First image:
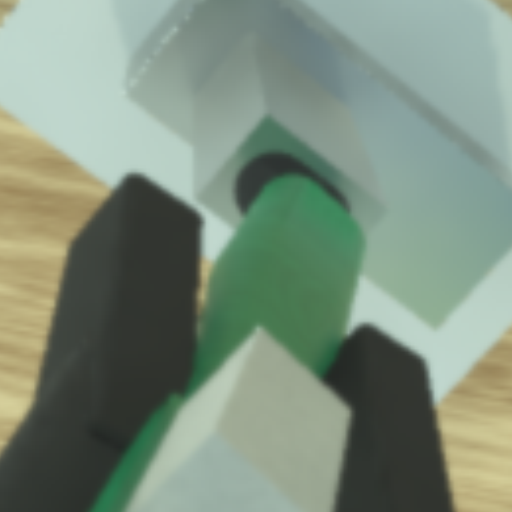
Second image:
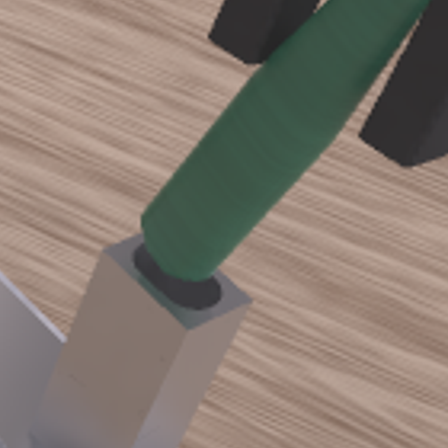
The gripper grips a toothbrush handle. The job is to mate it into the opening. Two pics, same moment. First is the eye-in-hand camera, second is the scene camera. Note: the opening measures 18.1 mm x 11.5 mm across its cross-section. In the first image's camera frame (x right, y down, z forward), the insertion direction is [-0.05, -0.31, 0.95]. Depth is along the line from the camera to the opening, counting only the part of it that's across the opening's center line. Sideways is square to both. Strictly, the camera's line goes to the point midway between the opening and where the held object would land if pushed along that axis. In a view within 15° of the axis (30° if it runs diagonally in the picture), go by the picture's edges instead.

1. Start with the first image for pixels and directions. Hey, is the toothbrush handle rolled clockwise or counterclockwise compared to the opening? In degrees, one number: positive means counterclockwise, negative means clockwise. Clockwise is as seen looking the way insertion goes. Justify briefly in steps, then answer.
Across its leading end, its midline runs from (286, 197) to (339, 246)
Matched to the opening, that would run from (286, 198) to (340, 245)
So it's rolled about 2° clockwise
So: -2

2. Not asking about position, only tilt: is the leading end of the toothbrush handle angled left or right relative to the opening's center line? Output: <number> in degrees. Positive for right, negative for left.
+8

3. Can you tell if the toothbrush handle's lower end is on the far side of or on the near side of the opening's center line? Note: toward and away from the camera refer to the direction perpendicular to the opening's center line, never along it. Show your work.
The first image: leading end at (313, 222), opening at (292, 204)
The second image: leading end at (167, 254), opening at (176, 274)
Let g be the gap along the axis, d the offset away from the first image's camera, and s the offset to the right in the first image
s ≈ 2.3 mm
In the first image it looks 3.0 mm out along the axis: 0.35 g + 0.94 d - 0.02 s = 3.0
In the second image it looks 2.7 mm out along the axis: 0.76 g + 0.6 d - 0.24 s = 2.7
Solving: g = 2.4 mm, d = 2.3 mm
So: far side

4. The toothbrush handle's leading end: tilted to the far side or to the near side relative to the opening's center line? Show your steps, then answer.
Leading end at (313, 222)
50 mm back along its center line: (269, 324)
If it were straight, that would be at (355, 393)
The difference has a component of 80.9 px to the near side
At about 8.73 px/mm, that's 80.9 / 8.73 = 9.3 mm
Its rear end leans asin(9.3 / 50) = 11° that way, so its leading end points to the far side
So: far side

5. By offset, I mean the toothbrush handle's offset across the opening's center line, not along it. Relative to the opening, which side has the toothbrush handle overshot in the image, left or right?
Right

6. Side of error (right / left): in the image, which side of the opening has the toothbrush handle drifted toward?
Right

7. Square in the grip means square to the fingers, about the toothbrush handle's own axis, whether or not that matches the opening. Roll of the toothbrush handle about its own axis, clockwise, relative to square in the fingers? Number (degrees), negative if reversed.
+5
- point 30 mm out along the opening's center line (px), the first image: (311, 291)
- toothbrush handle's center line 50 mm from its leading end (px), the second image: (320, 75)
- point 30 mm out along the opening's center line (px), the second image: (235, 146)
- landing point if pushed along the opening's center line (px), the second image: (163, 263)
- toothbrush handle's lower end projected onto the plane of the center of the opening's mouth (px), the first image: (311, 216)
